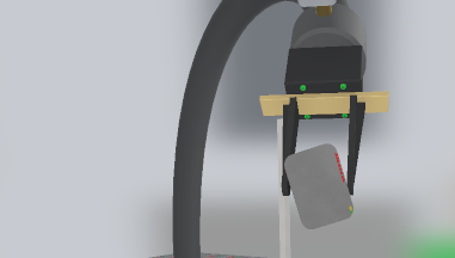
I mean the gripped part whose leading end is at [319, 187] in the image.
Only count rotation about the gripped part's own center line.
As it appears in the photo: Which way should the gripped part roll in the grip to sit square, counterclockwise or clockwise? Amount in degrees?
Clockwise, 17 deg

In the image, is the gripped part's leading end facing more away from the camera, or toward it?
Toward

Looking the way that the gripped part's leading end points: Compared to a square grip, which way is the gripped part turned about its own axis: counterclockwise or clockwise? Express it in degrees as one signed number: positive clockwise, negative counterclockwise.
17

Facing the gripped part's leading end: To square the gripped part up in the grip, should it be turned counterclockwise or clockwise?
Clockwise
